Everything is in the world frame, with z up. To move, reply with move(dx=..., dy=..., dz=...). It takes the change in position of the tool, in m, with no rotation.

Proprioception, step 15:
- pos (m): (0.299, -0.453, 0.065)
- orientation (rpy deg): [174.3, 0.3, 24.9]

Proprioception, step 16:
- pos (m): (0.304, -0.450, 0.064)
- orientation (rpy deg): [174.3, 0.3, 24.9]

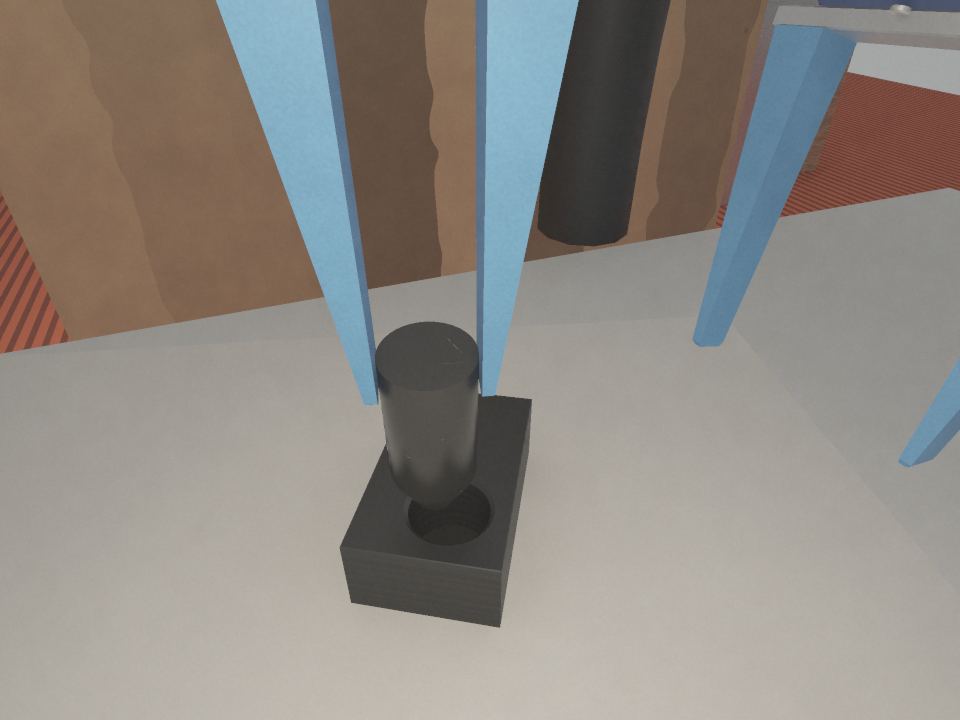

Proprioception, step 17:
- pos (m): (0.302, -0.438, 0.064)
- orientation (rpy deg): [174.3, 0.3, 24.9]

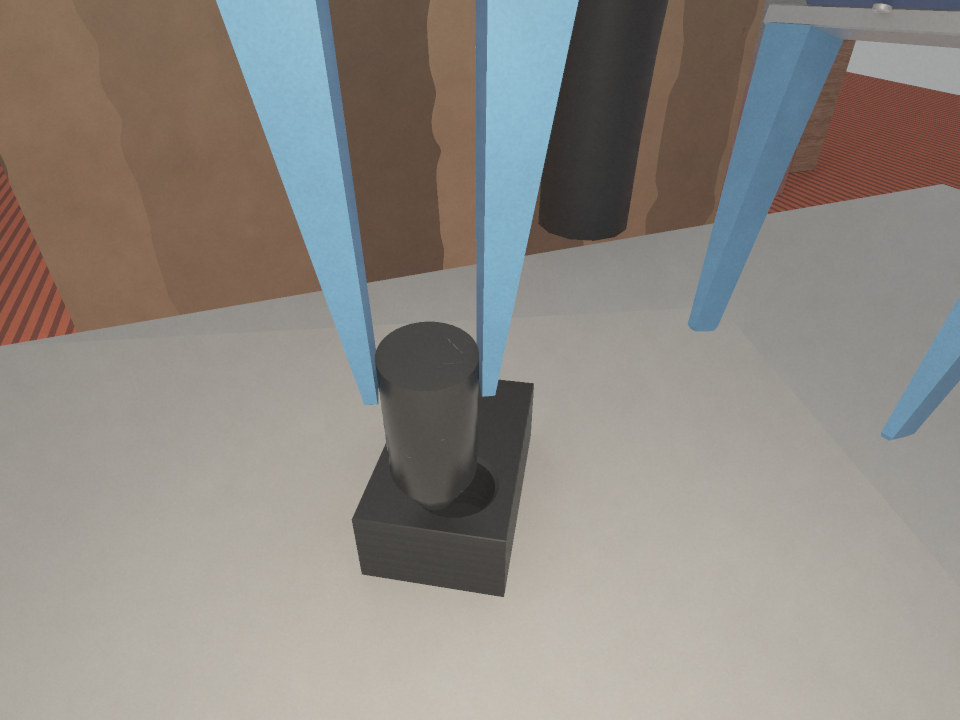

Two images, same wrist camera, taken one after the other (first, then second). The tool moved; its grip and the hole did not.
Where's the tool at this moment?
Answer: (0.302, -0.438, 0.064)
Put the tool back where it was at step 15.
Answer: move(dx=-0.003, dy=-0.015, dz=0.001)
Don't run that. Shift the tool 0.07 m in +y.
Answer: move(dx=0.000, dy=0.070, dz=0.000)
